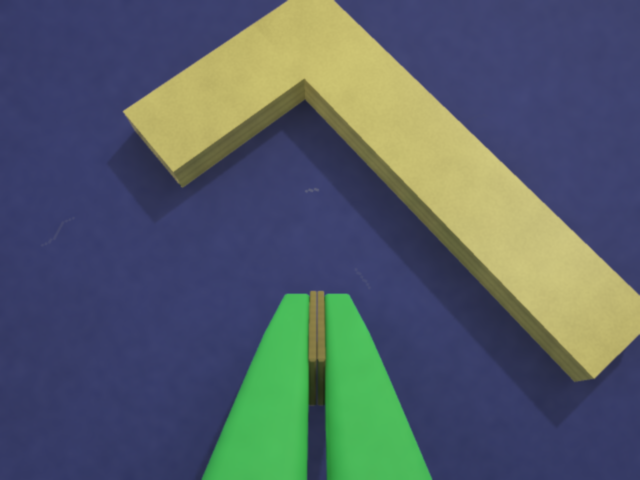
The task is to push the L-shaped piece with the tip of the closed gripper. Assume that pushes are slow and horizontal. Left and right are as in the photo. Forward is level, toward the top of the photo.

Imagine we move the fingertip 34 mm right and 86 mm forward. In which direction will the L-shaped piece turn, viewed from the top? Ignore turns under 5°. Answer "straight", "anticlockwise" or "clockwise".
anticlockwise

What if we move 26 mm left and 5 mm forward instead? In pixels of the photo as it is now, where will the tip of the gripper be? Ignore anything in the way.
(223, 292)
